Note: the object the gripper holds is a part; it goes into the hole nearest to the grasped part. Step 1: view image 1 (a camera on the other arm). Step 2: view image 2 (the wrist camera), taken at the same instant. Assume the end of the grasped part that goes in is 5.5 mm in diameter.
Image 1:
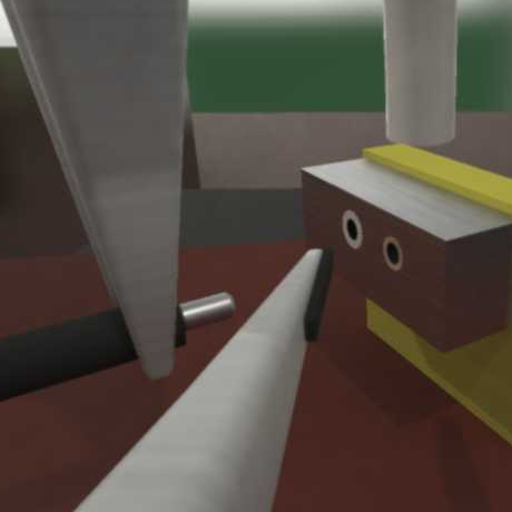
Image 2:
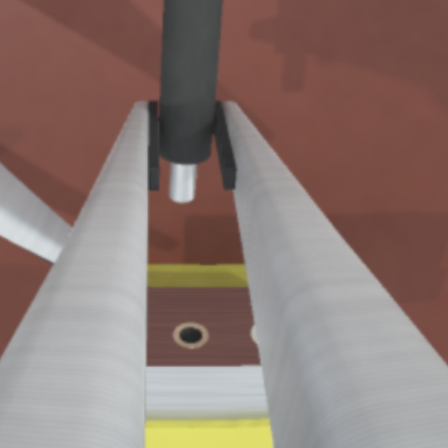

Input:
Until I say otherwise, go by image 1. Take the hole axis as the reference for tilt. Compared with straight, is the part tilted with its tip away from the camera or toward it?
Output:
It's tilted with its tip toward the camera.
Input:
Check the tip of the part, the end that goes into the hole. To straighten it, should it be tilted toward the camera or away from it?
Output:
Away from it
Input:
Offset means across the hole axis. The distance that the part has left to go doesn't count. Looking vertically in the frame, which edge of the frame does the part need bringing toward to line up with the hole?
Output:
The top edge
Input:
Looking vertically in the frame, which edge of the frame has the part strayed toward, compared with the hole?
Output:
The bottom edge
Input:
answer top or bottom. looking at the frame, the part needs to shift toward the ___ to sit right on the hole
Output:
top
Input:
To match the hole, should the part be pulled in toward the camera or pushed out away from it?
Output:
Pushed out
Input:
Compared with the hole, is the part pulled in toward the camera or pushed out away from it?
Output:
Pulled in
